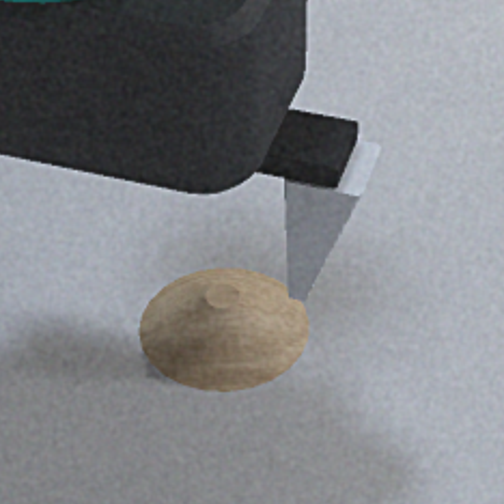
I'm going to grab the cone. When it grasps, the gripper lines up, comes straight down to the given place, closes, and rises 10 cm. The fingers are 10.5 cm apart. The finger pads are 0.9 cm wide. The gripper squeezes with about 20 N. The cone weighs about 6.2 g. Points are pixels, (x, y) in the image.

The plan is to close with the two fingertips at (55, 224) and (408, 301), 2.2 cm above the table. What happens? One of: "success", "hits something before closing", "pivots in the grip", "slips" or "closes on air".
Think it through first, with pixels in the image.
Way in: clear.
Between the pads: nothing. They close 0.9 cm short of it.
Answer: closes on air
